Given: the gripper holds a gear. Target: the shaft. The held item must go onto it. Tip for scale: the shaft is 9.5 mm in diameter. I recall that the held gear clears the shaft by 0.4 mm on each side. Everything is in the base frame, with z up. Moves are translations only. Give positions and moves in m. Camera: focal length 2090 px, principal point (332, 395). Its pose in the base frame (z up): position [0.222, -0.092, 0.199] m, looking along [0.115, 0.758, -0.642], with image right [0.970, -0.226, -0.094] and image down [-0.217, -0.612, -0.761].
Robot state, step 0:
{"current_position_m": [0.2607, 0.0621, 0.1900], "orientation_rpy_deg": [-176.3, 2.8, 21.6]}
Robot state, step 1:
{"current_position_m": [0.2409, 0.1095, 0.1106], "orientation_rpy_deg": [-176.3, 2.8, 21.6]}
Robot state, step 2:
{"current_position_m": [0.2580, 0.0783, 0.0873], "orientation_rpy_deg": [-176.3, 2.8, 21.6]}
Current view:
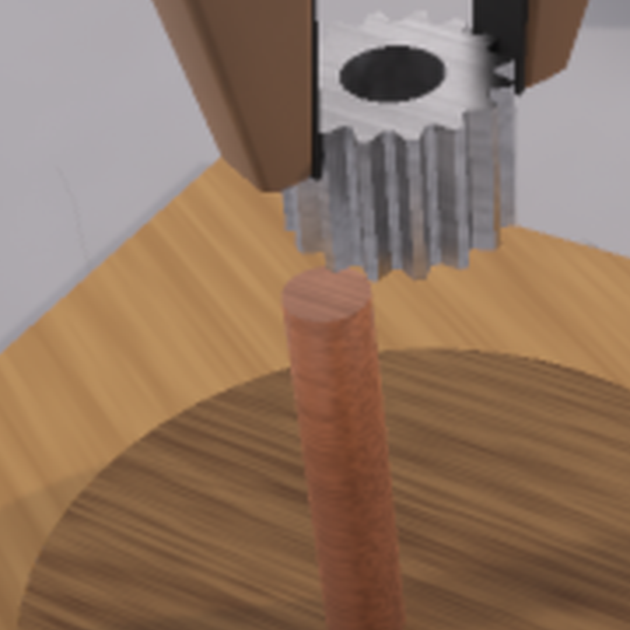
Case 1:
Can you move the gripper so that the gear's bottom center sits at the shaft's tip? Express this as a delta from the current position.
[-0.0084, 0.0014, -0.0093]
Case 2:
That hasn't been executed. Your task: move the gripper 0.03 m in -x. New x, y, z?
[0.2280, 0.0783, 0.0873]
